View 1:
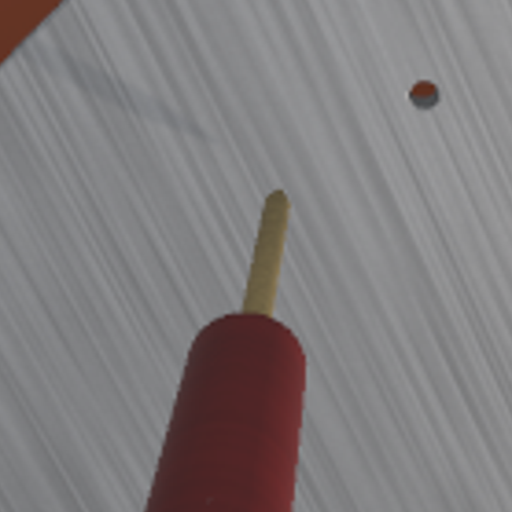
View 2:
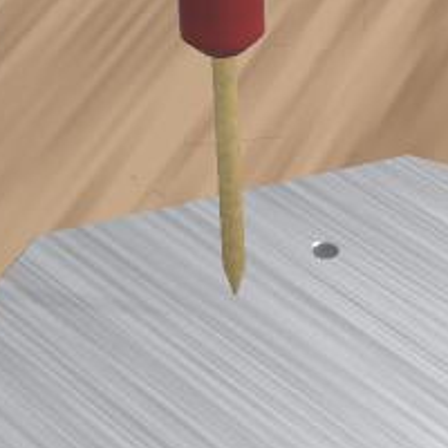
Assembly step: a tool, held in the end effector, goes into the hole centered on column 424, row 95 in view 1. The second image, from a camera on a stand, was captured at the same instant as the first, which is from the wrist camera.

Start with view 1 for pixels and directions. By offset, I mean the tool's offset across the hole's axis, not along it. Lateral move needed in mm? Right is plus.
15.4 mm
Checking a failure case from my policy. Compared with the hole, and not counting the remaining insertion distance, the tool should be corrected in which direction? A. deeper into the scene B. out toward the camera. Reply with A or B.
B
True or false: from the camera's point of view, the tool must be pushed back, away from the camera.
False
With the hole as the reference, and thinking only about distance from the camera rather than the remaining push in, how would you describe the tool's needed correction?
Closer to the camera
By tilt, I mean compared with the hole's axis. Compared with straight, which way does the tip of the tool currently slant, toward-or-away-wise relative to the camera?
Away from the camera
